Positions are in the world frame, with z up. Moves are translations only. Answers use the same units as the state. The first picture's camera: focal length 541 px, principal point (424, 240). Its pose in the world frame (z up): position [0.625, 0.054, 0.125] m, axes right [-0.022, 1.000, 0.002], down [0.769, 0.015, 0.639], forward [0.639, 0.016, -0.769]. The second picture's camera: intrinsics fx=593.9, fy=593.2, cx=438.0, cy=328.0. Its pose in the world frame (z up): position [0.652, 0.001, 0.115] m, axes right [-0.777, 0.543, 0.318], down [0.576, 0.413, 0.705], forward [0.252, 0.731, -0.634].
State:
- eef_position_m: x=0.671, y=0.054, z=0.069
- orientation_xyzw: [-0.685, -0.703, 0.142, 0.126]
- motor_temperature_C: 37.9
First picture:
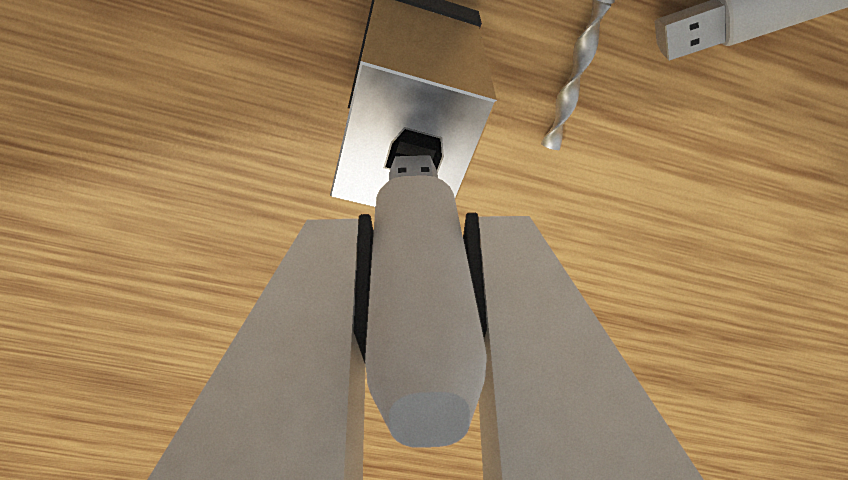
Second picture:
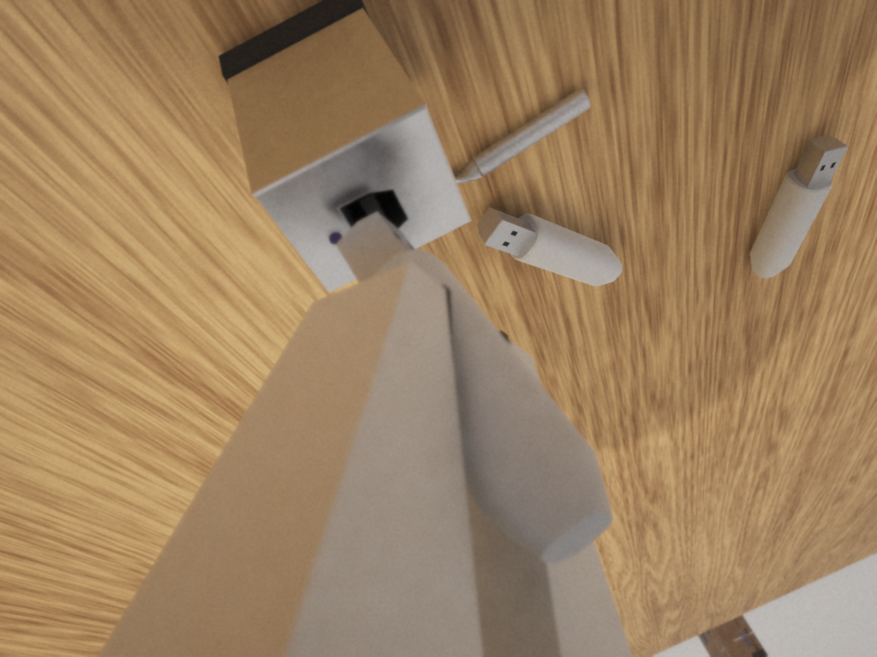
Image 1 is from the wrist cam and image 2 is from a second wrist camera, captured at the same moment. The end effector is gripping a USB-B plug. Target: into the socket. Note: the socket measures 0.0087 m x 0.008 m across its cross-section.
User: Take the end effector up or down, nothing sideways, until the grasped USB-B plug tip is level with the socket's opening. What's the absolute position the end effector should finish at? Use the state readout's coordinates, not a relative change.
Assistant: x=0.671, y=0.054, z=0.065
